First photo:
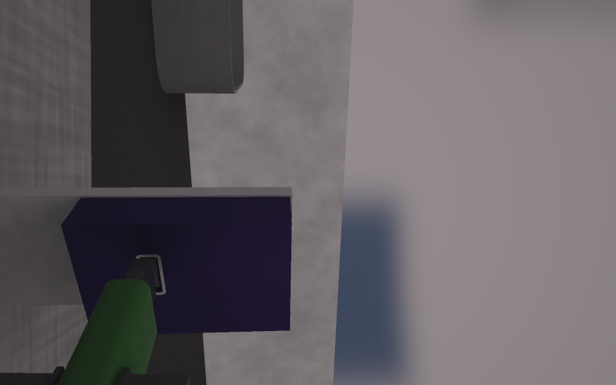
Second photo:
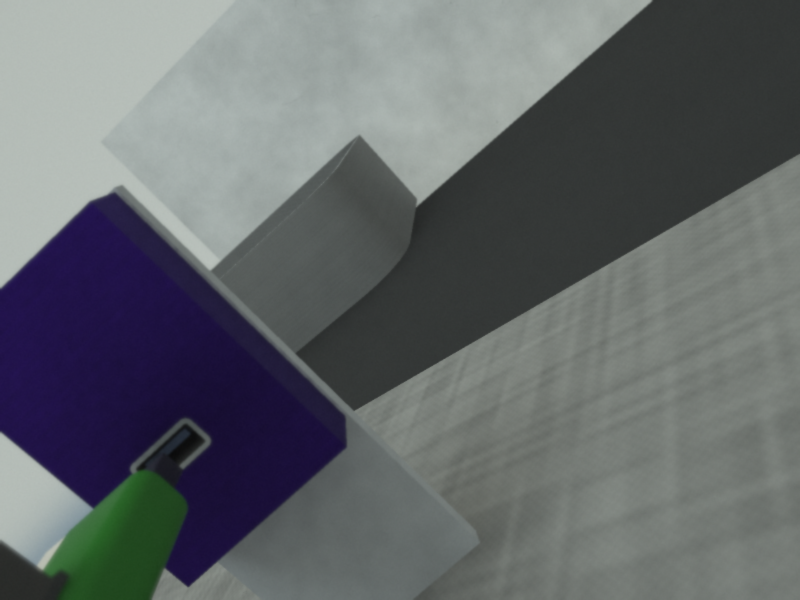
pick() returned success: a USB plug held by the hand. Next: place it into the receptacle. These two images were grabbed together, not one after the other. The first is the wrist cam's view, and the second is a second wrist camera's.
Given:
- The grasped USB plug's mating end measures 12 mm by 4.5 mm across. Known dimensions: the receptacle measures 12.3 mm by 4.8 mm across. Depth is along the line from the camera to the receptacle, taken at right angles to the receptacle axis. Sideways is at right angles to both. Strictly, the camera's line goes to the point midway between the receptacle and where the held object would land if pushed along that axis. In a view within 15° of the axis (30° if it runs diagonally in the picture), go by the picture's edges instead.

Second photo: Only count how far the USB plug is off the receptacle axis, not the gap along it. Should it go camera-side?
Yes.
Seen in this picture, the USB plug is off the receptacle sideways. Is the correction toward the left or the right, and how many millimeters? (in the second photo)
Toward the right, 1.2 mm
